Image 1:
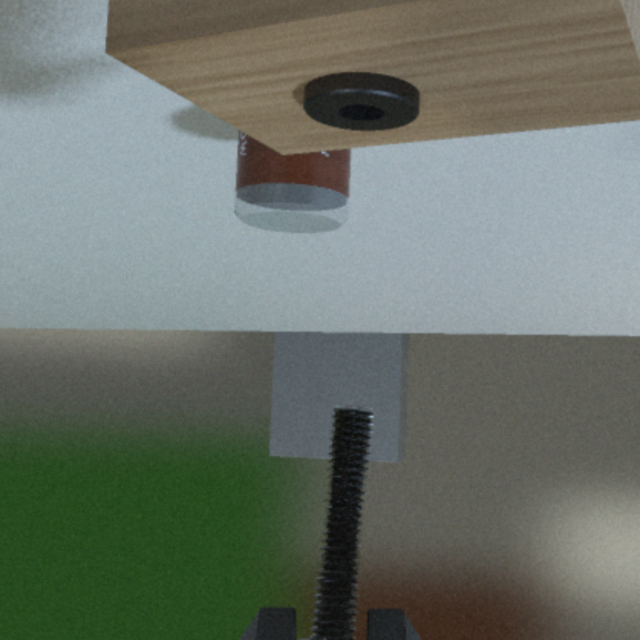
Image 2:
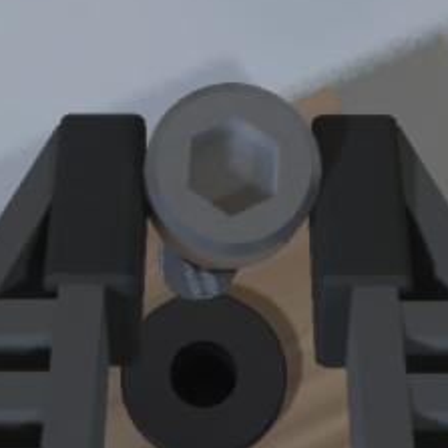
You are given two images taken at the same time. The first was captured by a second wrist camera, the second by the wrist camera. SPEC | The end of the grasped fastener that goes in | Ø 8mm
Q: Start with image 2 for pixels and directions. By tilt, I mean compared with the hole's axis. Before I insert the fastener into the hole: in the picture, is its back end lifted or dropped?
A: Dropped
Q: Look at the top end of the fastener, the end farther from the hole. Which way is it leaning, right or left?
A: Right
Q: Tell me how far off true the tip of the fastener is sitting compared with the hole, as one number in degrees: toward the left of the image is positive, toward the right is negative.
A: 3°
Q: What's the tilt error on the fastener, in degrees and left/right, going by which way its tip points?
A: 3° left
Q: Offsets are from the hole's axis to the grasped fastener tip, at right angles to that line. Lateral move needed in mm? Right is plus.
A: 0.9 mm
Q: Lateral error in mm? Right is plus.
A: -0.9 mm
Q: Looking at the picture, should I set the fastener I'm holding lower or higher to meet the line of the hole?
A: lower
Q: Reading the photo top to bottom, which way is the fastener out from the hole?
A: Toward the top
